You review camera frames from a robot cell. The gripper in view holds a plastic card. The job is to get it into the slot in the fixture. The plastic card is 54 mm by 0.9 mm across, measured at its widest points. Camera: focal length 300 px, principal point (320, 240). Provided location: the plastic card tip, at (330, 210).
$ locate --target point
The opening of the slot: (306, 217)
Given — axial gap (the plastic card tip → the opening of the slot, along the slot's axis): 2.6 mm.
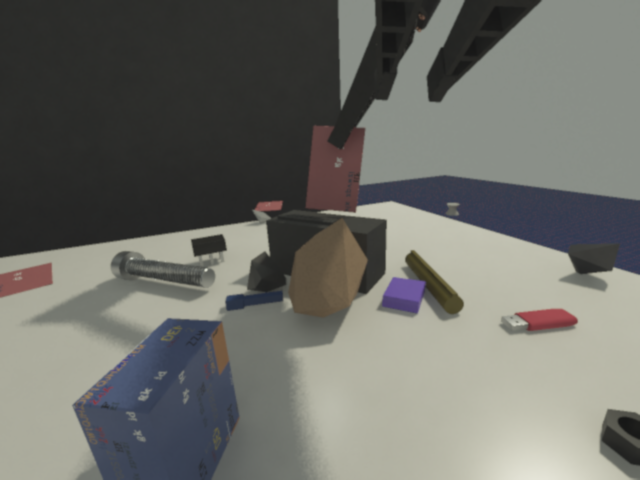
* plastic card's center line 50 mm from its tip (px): (335, 162)
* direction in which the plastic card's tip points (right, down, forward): [-0.10, 0.99, 0.08]
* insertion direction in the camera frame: [0.05, 0.94, 0.33]
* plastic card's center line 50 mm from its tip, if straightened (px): (328, 161)
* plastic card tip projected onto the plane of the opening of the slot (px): (330, 212)
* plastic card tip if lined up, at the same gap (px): (306, 214)
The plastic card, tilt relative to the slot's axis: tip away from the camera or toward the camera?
toward
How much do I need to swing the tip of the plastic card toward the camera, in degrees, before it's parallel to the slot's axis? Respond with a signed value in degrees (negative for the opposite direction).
-14.4
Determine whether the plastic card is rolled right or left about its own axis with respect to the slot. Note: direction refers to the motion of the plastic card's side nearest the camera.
right
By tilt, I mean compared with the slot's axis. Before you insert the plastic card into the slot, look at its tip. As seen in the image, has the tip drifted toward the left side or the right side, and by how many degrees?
The left side, 8.8 degrees
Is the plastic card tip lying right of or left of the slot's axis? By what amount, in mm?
right, 24.8 mm
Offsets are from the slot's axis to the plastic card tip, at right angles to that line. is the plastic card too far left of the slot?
no
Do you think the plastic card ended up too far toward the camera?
No
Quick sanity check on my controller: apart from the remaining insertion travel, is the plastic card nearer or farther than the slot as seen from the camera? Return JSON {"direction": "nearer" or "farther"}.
{"direction": "farther"}
